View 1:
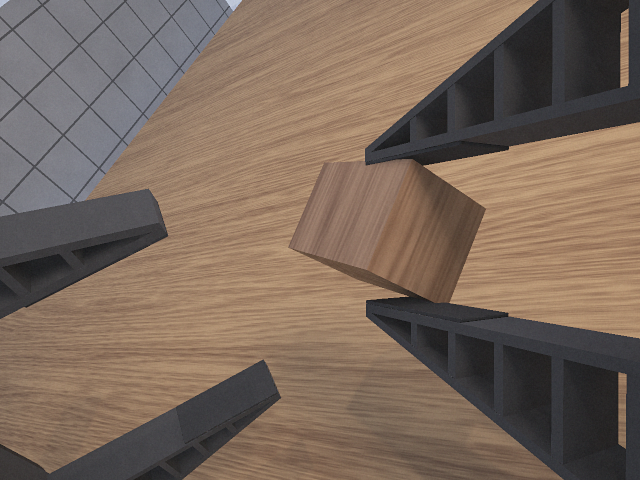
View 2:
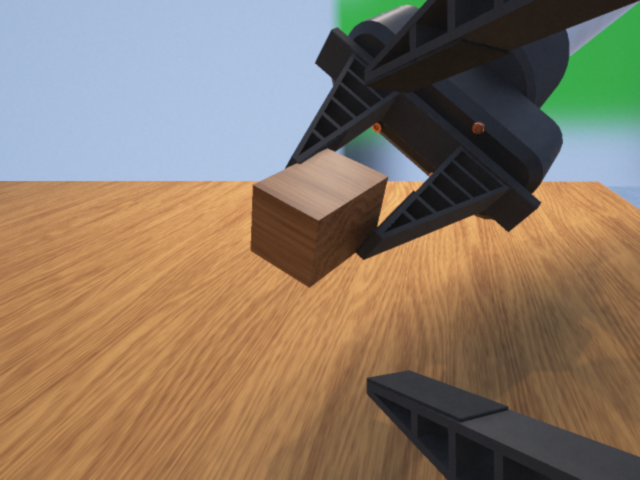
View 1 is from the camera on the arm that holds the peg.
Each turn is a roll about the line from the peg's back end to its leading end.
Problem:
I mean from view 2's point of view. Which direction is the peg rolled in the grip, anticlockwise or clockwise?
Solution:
anticlockwise
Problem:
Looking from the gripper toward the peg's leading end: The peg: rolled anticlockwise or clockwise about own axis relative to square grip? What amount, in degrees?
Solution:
23° clockwise
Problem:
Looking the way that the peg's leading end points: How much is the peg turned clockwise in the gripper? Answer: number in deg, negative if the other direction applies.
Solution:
23
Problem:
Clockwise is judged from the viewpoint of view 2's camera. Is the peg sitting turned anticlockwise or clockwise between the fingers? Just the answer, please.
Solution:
anticlockwise
